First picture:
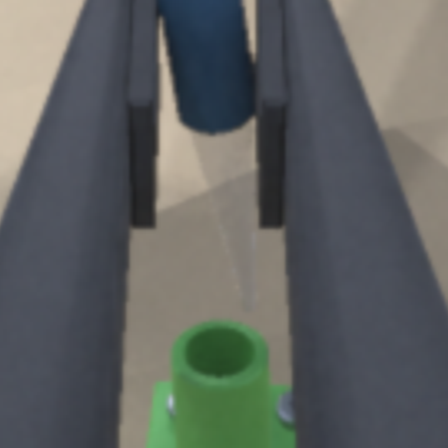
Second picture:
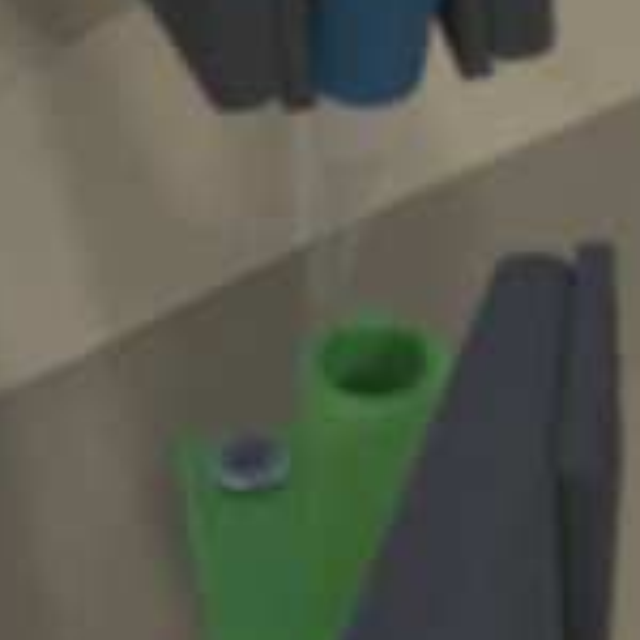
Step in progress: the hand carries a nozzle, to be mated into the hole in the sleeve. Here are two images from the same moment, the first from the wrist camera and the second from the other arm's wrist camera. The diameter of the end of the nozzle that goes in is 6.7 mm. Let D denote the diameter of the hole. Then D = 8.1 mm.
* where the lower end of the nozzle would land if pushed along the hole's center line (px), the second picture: (327, 371)
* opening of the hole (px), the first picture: (219, 351)
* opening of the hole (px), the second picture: (374, 361)
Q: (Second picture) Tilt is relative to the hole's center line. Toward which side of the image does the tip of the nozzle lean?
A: Left
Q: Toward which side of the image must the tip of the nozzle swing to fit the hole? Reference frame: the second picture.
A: Right
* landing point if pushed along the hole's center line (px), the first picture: (251, 350)
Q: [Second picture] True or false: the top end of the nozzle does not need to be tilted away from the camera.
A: False
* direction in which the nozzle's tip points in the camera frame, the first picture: [0.15, 0.89, 0.44]
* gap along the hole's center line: 6.3 mm
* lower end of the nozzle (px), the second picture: (323, 308)
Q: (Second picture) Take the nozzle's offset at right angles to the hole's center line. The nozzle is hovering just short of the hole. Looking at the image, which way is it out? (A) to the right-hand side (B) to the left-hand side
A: B
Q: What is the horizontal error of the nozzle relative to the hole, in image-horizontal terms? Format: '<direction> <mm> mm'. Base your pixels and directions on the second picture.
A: left 3.5 mm
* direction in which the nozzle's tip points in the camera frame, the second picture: [-0.21, 0.64, 0.74]
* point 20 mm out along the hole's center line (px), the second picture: (364, 154)
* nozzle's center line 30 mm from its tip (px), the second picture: (369, 9)
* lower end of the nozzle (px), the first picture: (250, 308)
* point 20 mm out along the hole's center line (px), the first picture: (214, 215)
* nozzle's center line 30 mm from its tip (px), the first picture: (211, 69)
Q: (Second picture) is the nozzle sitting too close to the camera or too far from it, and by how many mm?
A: too close to the camera, 0.9 mm
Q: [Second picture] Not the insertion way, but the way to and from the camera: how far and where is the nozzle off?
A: 0.9 mm too close to the camera
